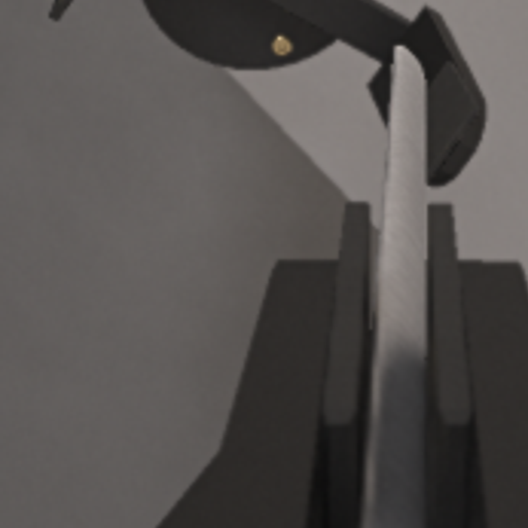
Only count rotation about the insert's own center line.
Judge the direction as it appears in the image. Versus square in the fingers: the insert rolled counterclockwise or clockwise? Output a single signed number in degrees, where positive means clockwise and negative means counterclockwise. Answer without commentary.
-31.7

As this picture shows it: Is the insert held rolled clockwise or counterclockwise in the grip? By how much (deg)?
31.7 degrees counterclockwise

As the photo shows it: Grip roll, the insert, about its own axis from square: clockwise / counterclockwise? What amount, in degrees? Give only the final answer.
31.7 degrees counterclockwise

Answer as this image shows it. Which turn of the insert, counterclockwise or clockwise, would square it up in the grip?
clockwise
